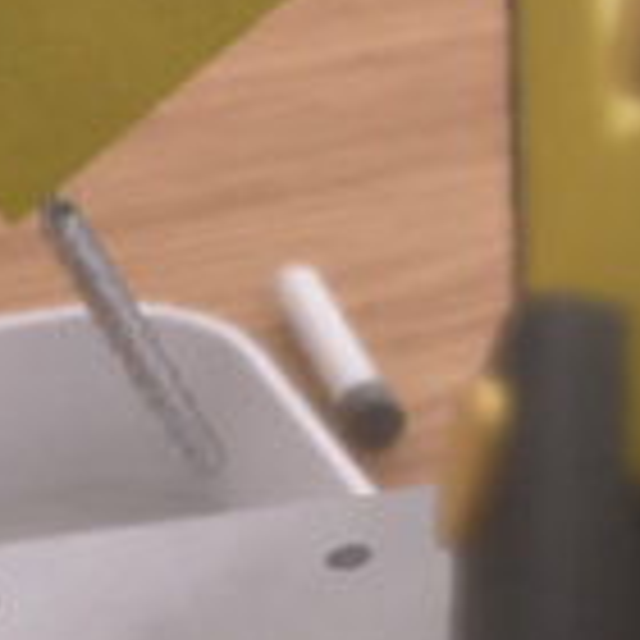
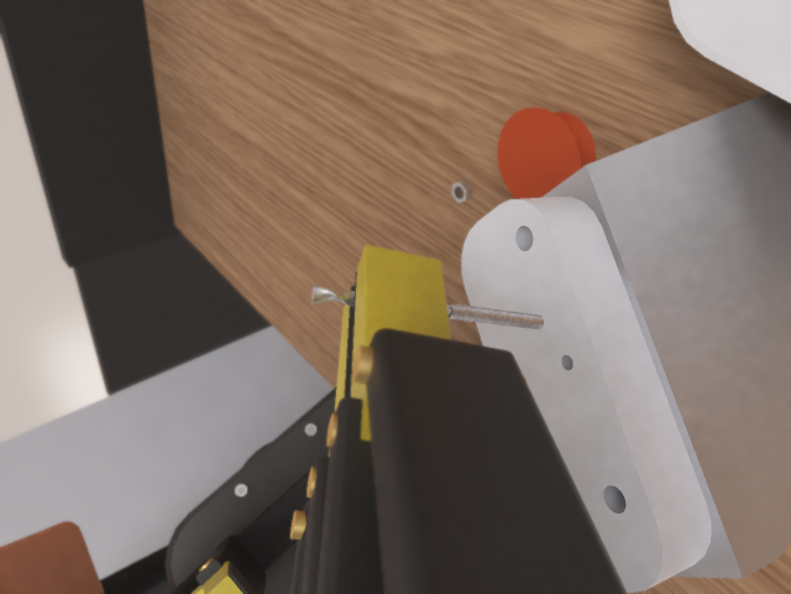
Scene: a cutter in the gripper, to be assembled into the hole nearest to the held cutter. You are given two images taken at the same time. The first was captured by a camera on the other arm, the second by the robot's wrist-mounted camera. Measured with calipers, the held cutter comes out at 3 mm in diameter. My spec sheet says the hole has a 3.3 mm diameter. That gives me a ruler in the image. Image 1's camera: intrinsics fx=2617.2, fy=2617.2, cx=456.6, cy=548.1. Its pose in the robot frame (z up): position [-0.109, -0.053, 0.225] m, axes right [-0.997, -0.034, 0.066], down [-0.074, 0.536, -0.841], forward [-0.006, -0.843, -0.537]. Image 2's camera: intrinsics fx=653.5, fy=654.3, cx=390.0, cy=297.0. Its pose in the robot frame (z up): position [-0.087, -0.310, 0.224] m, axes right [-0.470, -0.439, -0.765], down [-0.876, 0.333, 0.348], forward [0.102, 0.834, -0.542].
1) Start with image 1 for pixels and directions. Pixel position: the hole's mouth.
(349, 557)
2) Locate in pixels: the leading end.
(210, 467)
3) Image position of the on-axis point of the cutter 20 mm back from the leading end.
(67, 235)
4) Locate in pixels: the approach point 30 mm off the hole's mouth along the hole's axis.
(255, 169)
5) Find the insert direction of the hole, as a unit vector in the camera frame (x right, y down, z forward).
[0.18, 0.83, 0.52]
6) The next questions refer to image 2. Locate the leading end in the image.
(540, 322)
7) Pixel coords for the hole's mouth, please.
(567, 362)
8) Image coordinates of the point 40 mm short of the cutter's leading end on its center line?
(358, 299)
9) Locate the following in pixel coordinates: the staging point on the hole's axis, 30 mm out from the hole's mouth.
(451, 390)
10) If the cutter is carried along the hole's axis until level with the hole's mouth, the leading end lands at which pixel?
(564, 317)
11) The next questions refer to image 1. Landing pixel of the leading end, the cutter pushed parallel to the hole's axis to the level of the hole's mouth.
(231, 547)
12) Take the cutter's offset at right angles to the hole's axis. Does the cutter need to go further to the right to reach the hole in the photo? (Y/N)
Y
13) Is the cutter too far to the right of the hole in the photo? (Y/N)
N
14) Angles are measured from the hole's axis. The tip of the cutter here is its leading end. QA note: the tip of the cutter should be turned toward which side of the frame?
Left
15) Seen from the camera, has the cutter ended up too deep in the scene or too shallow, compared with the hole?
Too deep
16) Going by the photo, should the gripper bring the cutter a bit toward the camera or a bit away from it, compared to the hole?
A bit toward the camera, 5.3 mm.
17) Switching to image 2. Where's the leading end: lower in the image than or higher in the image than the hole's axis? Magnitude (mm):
higher, 9.3 mm
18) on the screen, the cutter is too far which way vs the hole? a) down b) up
b
